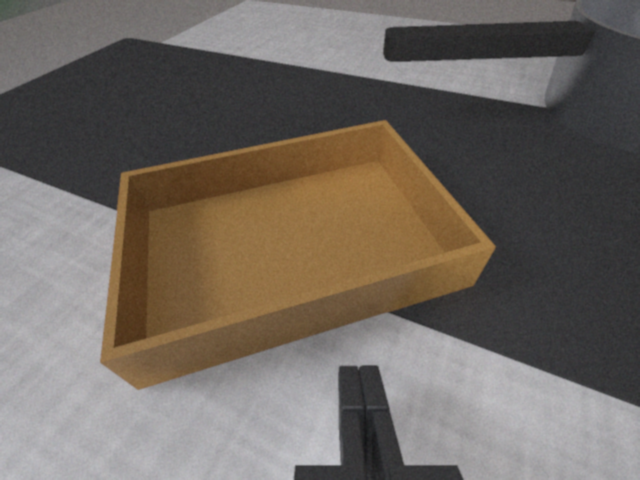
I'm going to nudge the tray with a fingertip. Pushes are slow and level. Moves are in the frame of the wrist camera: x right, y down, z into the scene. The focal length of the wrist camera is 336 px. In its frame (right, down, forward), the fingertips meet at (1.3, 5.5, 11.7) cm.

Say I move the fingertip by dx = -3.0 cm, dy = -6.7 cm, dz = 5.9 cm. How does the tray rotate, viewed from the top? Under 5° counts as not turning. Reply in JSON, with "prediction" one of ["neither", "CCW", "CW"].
{"prediction": "neither"}

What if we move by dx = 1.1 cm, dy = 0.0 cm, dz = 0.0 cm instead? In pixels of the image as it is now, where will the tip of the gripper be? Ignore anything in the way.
(390, 398)
